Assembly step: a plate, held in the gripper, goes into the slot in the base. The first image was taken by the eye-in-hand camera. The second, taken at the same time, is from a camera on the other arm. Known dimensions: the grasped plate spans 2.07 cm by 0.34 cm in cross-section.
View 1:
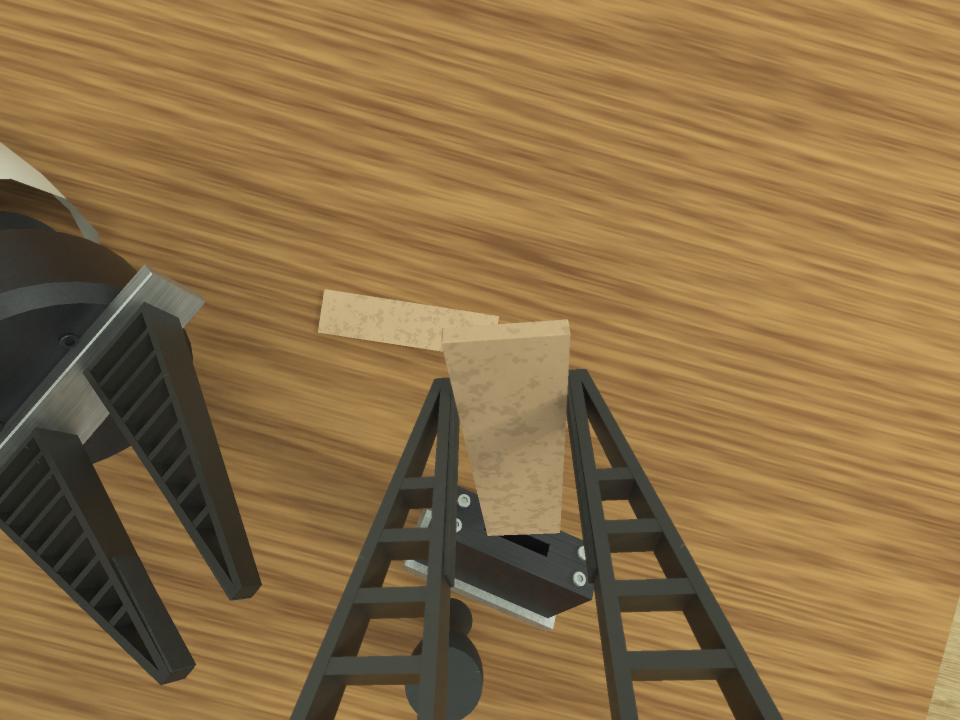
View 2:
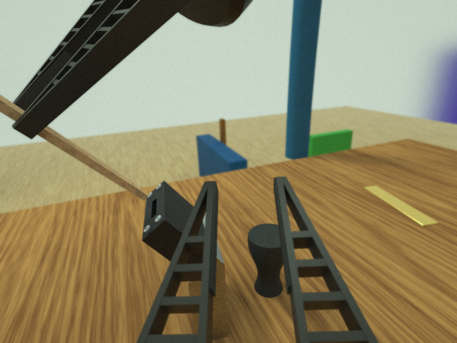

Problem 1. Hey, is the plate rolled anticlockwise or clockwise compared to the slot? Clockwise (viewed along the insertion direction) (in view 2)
anticlockwise

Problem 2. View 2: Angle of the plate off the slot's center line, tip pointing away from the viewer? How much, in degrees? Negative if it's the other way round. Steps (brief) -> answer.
If it were straight, the plate would be seen about 76° from end-on
It's seen about 56° from end-on
Its tail end leans 76 - 56 = 20° toward the viewer, so its tip points away from the viewer
Final answer: 20

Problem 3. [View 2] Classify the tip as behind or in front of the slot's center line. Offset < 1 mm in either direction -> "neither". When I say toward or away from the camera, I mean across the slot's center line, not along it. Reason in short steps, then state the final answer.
View 2: tip at [138, 191], slot at [153, 207]
View 1: tip at [523, 528], slot at [517, 537]
Let g be the gap along the axis, d the offset away from view 2's camera, and s the offset downward in view 2
s ≈ -1.7 mm
In view 2 it looks 12.6 mm out along the axis: 0.95 g + 0.31 d = 12.6
In view 1 it looks -0.6 mm across the axis (down is positive): 0.62 d - 0.79 s = -0.6
Solving: g = 14.3 mm, d = -3.1 mm
Final answer: in front

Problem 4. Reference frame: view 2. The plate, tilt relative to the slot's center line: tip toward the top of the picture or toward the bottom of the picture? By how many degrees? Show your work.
Tip at [138, 191]
50 mm back along its center line: [56, 139]
If it were straight, that would be at [60, 127]
The difference has a component of 11.1 px toward the bottom of the picture
At about 2.25 px/mm, that's 11.1 / 2.25 = 4.9 mm
Its tail end leans asin(4.9 / 50) = 6° that way, so its tip points toward the top of the picture
Final answer: 6° up
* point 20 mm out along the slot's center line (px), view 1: [540, 517]
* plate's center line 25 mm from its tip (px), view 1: [519, 490]
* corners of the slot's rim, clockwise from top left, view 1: [488, 517], [549, 544], [546, 556], [484, 529]
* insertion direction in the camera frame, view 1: [-0.26, 0.56, 0.79]
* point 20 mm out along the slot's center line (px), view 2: [127, 186]
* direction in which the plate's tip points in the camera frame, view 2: [0.48, 0.51, 0.71]
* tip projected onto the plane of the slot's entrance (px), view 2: [157, 206]
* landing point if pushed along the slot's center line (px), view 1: [508, 542]

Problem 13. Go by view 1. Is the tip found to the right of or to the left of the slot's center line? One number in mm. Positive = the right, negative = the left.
-3.1

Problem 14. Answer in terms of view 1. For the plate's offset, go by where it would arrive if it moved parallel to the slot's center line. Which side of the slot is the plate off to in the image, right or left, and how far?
Left, 3.1 mm
